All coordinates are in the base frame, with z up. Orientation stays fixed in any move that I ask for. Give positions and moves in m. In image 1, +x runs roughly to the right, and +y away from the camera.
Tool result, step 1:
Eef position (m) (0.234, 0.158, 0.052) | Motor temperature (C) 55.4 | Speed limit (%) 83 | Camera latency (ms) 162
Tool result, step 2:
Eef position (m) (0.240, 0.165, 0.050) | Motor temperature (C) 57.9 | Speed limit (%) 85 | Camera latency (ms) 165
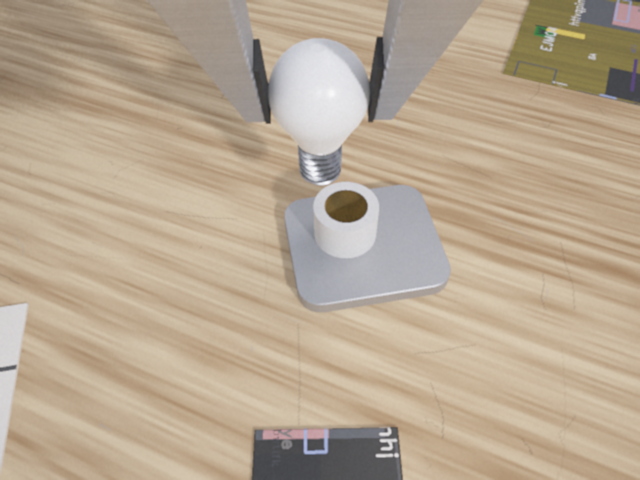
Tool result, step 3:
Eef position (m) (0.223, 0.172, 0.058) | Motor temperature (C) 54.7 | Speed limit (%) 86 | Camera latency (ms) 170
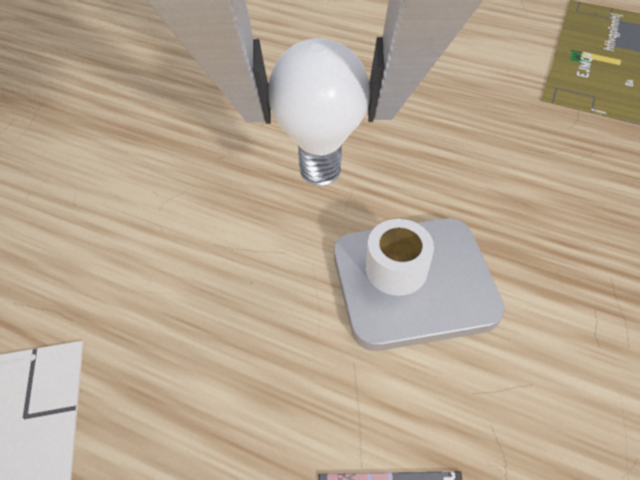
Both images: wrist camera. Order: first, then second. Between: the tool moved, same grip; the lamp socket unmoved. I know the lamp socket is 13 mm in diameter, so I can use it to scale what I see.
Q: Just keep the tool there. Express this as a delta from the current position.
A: (0.000, 0.000, 0.000)
